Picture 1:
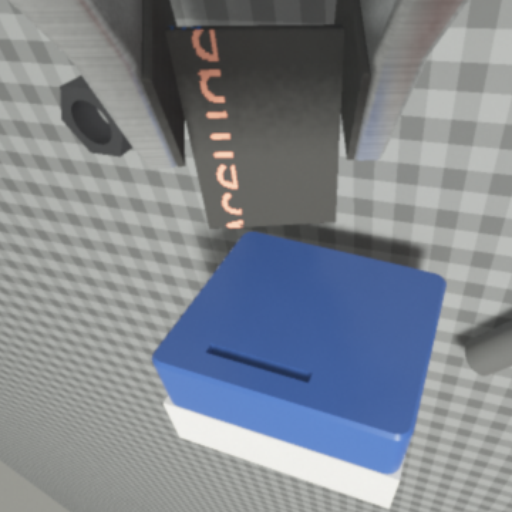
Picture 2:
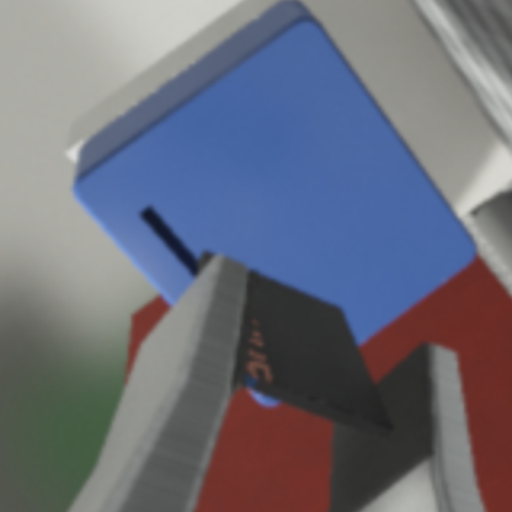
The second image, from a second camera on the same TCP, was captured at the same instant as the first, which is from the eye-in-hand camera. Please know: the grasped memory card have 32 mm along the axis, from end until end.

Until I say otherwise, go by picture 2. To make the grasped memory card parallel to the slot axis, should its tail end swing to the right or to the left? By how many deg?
0°

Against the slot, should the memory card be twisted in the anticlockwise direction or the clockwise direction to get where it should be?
clockwise

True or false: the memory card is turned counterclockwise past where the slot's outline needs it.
True

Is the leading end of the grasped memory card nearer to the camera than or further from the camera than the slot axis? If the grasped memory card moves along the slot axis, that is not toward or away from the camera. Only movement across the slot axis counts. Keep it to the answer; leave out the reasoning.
nearer

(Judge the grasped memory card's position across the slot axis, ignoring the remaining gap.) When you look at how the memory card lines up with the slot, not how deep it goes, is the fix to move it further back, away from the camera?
Yes

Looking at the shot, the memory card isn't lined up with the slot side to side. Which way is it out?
Right

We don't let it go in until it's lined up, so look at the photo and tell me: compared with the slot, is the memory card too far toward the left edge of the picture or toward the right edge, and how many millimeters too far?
Toward the right edge, 12 mm
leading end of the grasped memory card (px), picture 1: (273, 223)
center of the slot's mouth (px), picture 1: (258, 362)
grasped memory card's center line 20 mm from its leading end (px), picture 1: (264, 116)
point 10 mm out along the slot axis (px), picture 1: (253, 333)
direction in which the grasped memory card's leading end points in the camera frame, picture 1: [-0.02, 0.65, 0.76]
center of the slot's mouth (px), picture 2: (187, 258)
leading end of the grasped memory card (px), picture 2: (271, 284)
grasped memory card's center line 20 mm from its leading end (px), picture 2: (292, 353)
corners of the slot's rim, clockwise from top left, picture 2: (137, 213), (150, 204), (234, 301), (222, 310)
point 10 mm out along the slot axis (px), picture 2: (191, 284)
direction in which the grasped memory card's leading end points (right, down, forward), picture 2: [-0.25, -0.28, 0.93]
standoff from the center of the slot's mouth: 0.028 m
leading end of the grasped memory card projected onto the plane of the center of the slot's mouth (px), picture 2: (249, 213)
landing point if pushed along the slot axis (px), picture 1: (281, 319)

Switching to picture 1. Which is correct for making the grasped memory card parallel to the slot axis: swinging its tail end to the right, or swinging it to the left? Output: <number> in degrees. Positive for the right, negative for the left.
0
